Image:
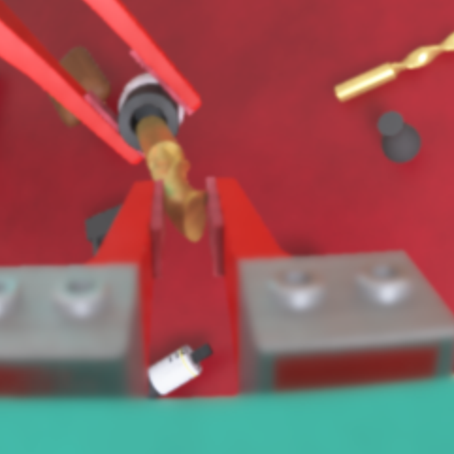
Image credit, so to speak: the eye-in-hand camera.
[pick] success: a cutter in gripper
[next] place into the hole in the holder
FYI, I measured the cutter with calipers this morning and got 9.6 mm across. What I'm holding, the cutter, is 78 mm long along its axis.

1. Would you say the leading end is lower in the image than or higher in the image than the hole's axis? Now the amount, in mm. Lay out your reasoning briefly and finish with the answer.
Leading end at (151, 130), hole at (148, 123)
Gap along the axis ≈ 7.4 mm
Pushed straight in, it lands at (152, 125)
Its miss has a component of 2.2 px down in the image
Scale that way ≈ 3.09 px/mm
Offset = 2.2 / 3.09 = 0.7 mm
=> 0.7 mm lower

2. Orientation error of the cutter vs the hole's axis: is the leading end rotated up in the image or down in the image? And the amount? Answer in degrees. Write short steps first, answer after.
Leading end at (151, 130)
50 mm back along its center line: (174, 177)
If it were straight, that would be at (143, 177)
The difference has a component of 0.5 px down in the image
At about 4.11 px/mm, that's 0.5 / 4.11 = 0.1 mm
Its rear end leans asin(0.1 / 50) = 0° that way
=> 0°

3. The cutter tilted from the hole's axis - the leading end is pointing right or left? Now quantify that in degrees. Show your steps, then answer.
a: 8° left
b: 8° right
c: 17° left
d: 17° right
Leading end at (151, 130)
50 mm back along its center line: (174, 177)
If it were straight, that would be at (143, 177)
The difference has a component of 30.9 px right
At about 4.29 px/mm, that's 30.9 / 4.29 = 7.2 mm
Its rear end leans asin(7.2 / 50) = 8° that way, so its leading end points left
=> a
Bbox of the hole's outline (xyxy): [130, 105, 166, 140]
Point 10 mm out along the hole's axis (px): (147, 130)
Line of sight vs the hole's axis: 12°
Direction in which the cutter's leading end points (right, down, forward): [-0.11, -0.28, 0.95]
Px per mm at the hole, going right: 3.2
